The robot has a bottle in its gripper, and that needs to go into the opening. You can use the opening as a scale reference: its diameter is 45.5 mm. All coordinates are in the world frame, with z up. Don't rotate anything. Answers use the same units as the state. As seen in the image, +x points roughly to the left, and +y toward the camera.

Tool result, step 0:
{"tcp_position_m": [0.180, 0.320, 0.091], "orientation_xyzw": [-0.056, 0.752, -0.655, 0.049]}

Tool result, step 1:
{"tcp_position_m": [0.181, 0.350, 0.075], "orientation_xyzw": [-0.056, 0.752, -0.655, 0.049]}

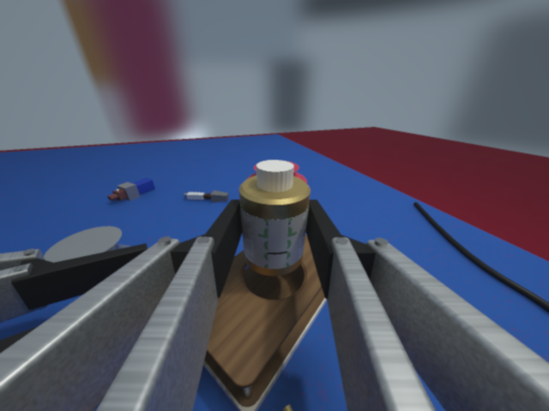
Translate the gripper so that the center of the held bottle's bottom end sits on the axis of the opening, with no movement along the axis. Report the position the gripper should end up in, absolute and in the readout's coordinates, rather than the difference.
[0.180, 0.356, 0.075]

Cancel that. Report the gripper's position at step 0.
[0.180, 0.320, 0.091]

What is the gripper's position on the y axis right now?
0.350 m
